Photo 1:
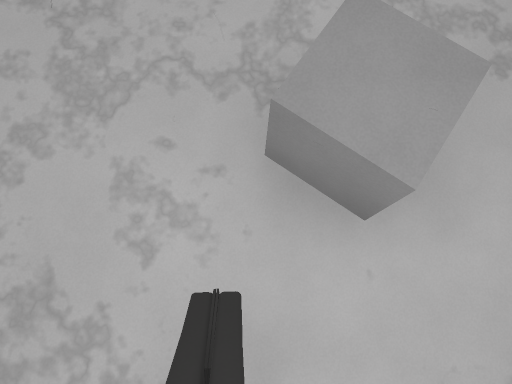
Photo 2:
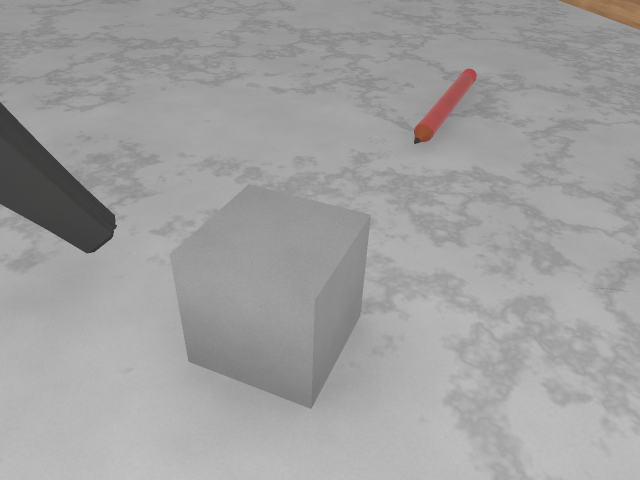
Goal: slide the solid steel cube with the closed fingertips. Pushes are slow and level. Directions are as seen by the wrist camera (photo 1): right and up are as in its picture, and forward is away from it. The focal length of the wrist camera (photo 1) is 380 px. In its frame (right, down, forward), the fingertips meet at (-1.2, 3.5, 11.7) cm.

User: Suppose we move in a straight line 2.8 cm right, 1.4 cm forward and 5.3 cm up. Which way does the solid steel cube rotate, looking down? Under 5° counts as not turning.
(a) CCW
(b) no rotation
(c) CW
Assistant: c

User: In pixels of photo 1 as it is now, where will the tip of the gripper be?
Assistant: (303, 140)

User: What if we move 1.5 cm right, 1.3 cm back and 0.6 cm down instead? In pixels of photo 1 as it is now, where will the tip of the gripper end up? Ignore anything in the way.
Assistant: (268, 342)

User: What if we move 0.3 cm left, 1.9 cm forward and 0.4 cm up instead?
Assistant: (214, 280)
